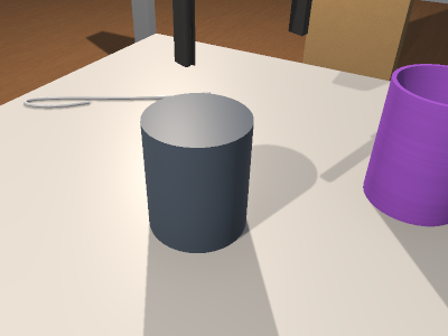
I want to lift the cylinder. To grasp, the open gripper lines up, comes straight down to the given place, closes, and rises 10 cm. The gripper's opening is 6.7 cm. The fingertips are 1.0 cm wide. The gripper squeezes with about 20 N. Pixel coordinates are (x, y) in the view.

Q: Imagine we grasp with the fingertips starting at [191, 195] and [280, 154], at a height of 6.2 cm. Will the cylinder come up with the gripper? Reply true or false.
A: false
